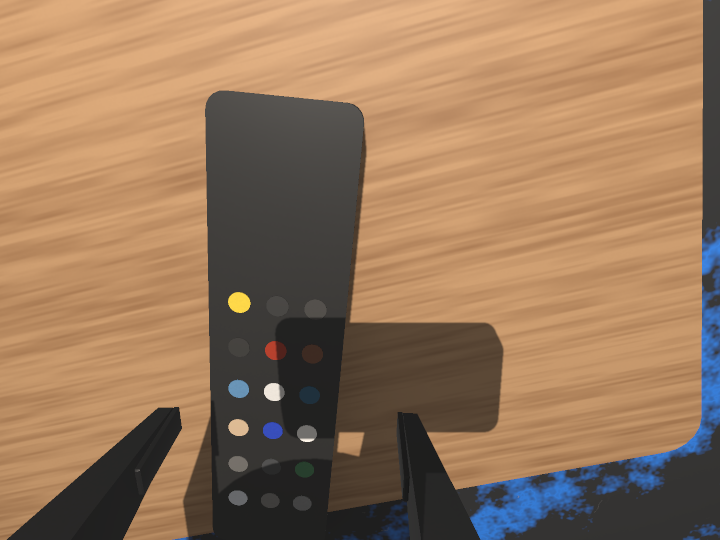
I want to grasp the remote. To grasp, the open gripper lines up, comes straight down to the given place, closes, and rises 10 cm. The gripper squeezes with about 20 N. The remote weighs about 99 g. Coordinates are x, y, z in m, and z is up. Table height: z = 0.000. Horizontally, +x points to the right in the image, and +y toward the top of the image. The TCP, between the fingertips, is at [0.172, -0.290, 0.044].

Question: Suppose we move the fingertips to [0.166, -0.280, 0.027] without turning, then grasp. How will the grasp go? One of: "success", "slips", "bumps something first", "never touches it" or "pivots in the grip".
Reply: never touches it

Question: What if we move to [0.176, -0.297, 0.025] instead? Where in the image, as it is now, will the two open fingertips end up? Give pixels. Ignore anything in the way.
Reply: [218, 396] and [404, 400]

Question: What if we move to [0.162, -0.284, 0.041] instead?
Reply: [146, 391] and [361, 396]
